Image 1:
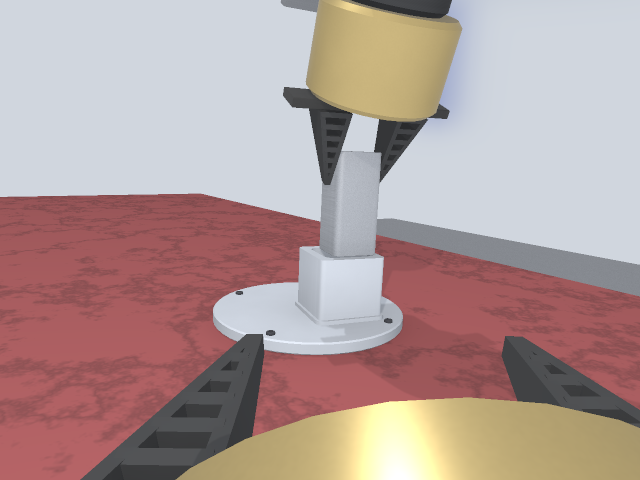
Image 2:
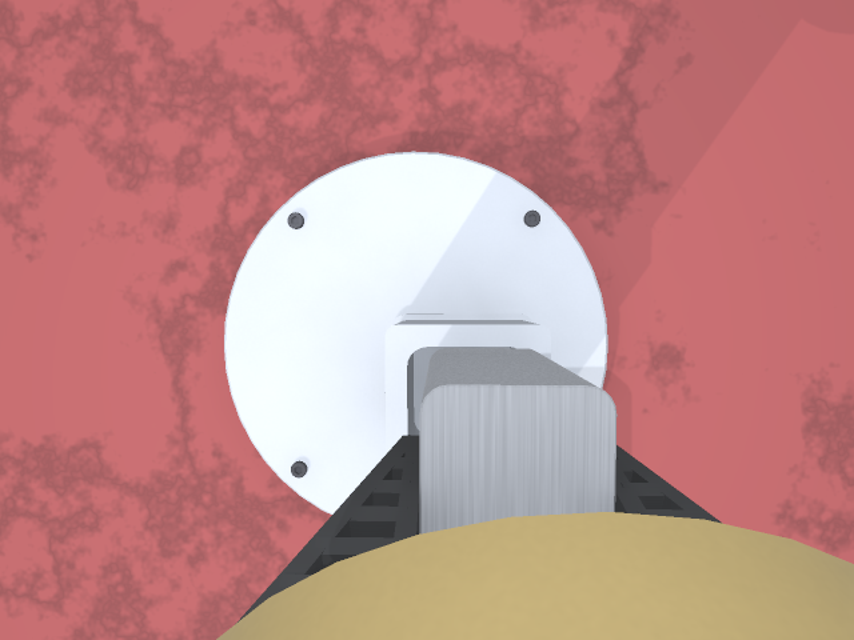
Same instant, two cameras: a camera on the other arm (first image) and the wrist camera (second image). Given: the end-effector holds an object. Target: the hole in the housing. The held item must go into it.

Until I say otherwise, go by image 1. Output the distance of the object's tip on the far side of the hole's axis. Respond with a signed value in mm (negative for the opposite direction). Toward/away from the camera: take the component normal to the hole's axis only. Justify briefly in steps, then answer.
Tip at (346, 251), hole at (340, 252)
Gap along the axis ≈ 0.3 mm
Pushed straight in, it lands at (346, 251)
Its miss has a component of 0.8 px farther from the camera
Scale that way ≈ 0.28 px/mm
Offset = 0.8 / 0.28 = 2.9 mm
=> 2.9
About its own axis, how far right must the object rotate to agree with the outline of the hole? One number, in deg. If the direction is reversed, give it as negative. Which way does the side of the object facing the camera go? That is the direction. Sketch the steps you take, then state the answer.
Across its tip, its midline runs from (325, 252) to (366, 250)
Matched to the hole, that would run from (325, 252) to (366, 250)
So it's rolled about 0°
=> 0
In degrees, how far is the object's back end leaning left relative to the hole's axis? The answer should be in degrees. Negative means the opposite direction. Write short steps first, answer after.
Tip at (346, 251)
50 mm back along its center line: (350, 180)
If it were straight, that would be at (350, 180)
The difference has a component of 0.2 px right
At about 1.46 px/mm, that's 0.2 / 1.46 = 0.1 mm
Its back end leans asin(0.1 / 50) = 0° that way
=> 0
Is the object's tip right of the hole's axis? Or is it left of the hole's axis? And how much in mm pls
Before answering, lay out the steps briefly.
Tip at (346, 251), hole at (340, 252)
Gap along the axis ≈ 0.3 mm
Pushed straight in, it lands at (346, 251)
Its miss has a component of 6.1 px right
Scale that way ≈ 1.42 px/mm
Offset = 6.1 / 1.42 = 4.3 mm
=> right, 4.3 mm
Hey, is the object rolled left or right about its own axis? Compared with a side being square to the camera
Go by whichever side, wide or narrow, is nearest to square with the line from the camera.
right
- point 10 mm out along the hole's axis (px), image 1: (341, 238)
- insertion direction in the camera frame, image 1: [-0.04, 0.98, 0.18]
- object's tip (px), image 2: (485, 404)
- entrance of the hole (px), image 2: (467, 407)
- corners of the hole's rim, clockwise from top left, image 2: (406, 346), (528, 346), (528, 467), (407, 466)
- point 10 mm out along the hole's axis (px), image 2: (469, 413)
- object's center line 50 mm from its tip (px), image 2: (504, 451)
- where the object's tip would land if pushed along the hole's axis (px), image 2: (485, 404)
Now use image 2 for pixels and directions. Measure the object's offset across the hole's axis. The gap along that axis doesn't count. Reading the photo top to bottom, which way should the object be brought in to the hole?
Toward the bottom
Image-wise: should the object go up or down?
Down
